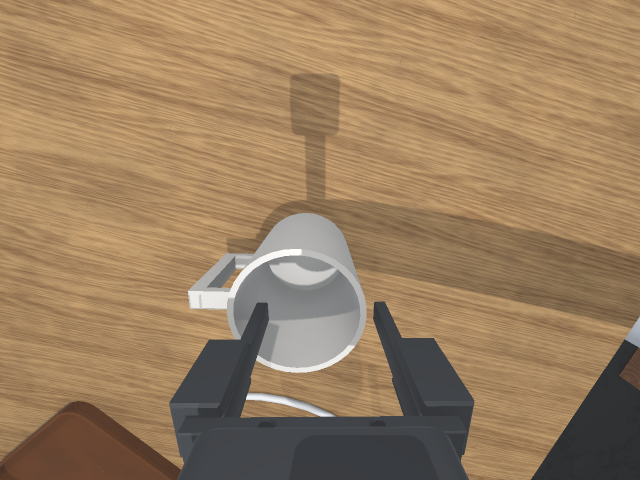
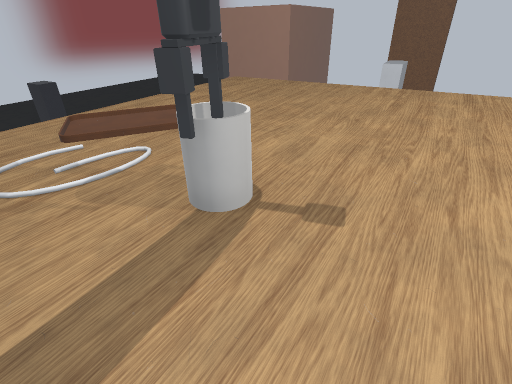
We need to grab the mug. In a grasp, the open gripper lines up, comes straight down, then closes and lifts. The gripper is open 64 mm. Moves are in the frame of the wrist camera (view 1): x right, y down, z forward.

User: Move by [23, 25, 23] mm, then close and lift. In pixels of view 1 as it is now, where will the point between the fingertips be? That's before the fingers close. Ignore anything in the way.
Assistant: [353, 337]

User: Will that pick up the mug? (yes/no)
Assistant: no

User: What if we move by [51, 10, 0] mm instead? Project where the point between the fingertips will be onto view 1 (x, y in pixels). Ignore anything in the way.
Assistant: [404, 326]

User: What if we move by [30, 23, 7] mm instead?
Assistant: [368, 343]

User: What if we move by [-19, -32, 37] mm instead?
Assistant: [295, 254]

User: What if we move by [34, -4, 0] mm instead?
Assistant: [376, 304]
